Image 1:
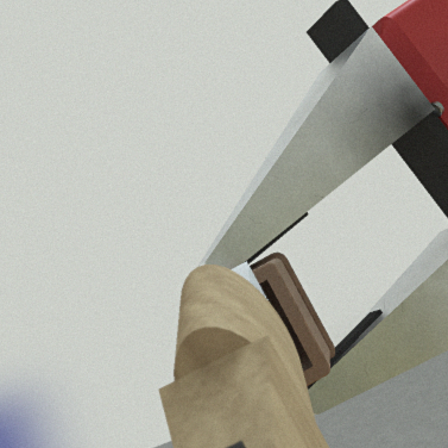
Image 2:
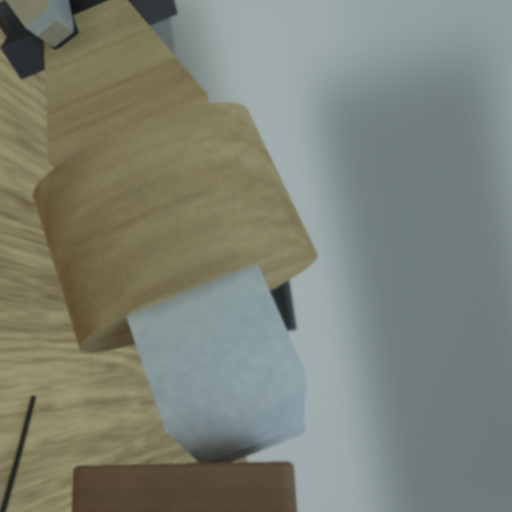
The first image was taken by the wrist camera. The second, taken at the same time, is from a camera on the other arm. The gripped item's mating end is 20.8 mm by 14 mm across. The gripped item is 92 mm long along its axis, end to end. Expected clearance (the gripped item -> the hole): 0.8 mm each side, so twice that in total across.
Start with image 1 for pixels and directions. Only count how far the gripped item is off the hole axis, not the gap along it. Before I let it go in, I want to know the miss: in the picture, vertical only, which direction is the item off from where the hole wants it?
Up
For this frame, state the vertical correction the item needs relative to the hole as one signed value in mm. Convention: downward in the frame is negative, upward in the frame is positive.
-8.0 mm
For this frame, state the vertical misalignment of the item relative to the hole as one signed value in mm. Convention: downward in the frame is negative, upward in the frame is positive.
+8.0 mm
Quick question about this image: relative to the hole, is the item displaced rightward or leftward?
It's displaced leftward.
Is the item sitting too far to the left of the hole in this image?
Yes
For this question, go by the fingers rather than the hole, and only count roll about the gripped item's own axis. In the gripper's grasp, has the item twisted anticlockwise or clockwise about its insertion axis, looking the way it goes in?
Anticlockwise
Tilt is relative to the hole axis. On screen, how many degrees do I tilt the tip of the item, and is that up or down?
17.0°, down
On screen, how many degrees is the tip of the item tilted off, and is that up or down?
17.0°, up
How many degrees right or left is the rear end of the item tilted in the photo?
8.5° right.
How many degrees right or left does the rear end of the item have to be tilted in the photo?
8.5° left.
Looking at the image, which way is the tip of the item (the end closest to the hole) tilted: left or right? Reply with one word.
left
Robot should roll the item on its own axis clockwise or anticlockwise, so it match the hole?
anticlockwise
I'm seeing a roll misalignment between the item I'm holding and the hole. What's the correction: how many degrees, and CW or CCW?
1.8° CCW
